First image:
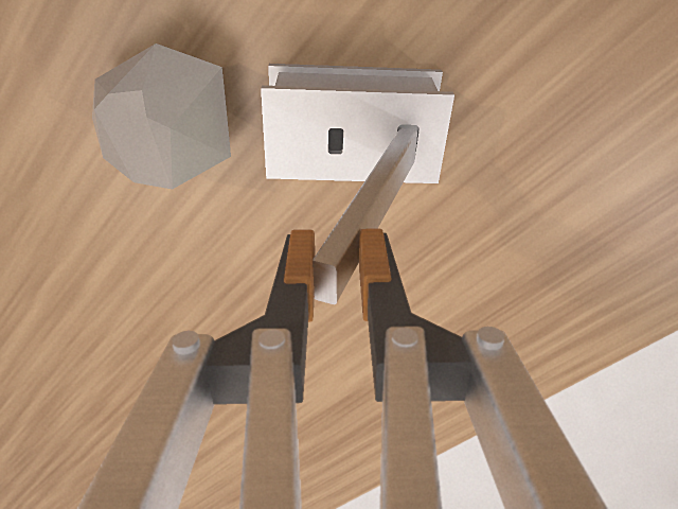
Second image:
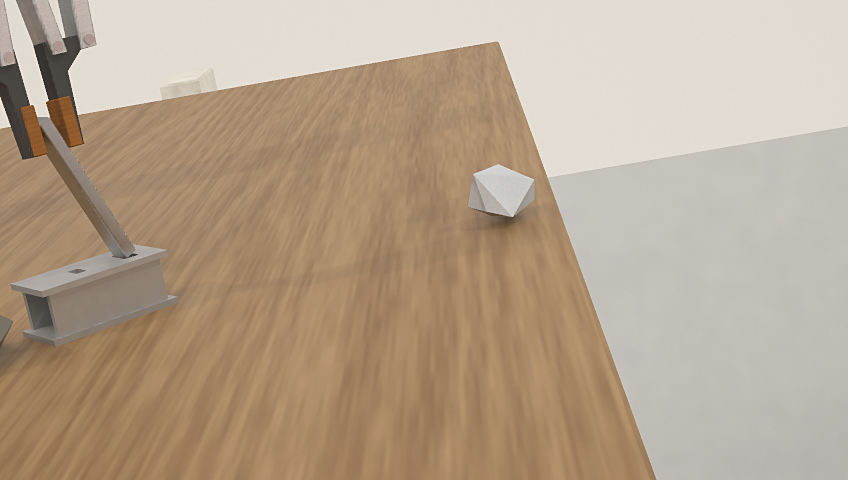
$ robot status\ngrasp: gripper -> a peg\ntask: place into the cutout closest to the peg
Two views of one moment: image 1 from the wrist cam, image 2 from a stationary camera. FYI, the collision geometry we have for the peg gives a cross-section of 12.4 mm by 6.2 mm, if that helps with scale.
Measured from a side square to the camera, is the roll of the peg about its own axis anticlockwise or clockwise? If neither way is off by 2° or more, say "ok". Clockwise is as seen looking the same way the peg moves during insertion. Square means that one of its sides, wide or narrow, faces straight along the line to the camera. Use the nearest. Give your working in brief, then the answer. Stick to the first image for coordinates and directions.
Across its tip, its midline runs from (398, 144) to (416, 147)
Square to the camera, that would run from (399, 141) to (415, 150)
So it's rolled about 24° anticlockwise
So: anticlockwise

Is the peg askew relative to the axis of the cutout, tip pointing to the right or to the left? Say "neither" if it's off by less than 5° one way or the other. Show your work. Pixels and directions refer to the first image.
Tip at (407, 146)
50 mm back along its center line: (355, 230)
If it were straight, that would be at (429, 233)
The difference has a component of 70.7 px to the left
At about 3.88 px/mm, that's 70.7 / 3.88 = 18.2 mm
Its rear end leans asin(18.2 / 50) = 21° that way, so its tip points to the right
So: right
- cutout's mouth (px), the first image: (406, 143)
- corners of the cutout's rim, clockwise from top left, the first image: (397, 124), (419, 125), (414, 162), (393, 161)
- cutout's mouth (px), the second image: (124, 255)
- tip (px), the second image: (124, 252)
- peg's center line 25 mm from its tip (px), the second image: (95, 208)
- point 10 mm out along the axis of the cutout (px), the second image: (119, 234)
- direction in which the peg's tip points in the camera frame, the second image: [0.41, 0.78, 0.47]
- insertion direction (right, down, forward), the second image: [0.17, 0.96, 0.23]
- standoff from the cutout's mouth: 1.4 mm
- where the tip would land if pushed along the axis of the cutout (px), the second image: (125, 255)
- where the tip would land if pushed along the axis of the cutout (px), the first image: (406, 144)

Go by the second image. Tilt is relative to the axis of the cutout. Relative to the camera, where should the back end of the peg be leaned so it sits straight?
Away from the camera

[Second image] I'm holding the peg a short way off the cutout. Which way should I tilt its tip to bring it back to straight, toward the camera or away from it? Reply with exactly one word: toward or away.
toward
